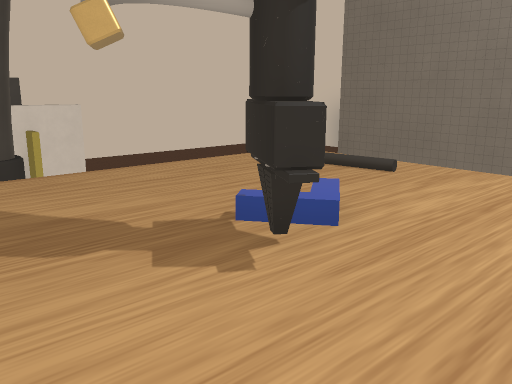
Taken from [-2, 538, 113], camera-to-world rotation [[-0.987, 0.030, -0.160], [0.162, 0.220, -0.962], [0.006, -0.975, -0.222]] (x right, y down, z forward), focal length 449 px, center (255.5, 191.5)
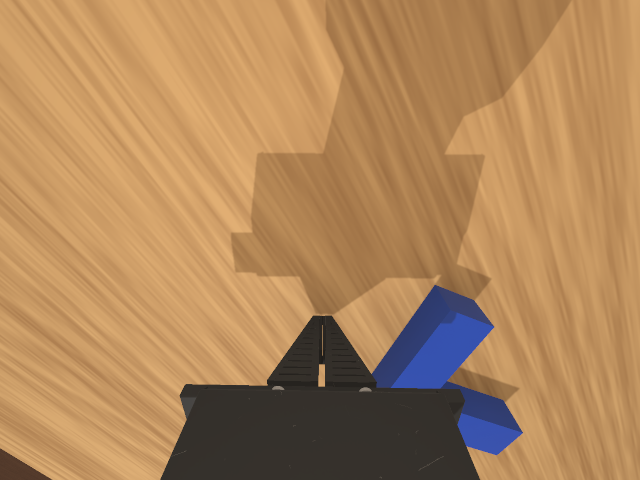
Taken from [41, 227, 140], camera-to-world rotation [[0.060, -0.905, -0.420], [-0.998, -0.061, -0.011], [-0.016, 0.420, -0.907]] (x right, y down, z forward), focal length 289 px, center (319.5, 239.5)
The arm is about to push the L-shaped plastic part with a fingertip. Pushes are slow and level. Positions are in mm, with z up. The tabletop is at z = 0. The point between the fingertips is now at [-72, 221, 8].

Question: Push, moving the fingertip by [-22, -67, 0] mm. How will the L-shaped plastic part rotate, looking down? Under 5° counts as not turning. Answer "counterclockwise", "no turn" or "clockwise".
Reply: clockwise

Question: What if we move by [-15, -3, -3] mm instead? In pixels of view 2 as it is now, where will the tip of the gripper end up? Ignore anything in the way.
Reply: [325, 338]

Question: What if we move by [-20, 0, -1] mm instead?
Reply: [320, 347]
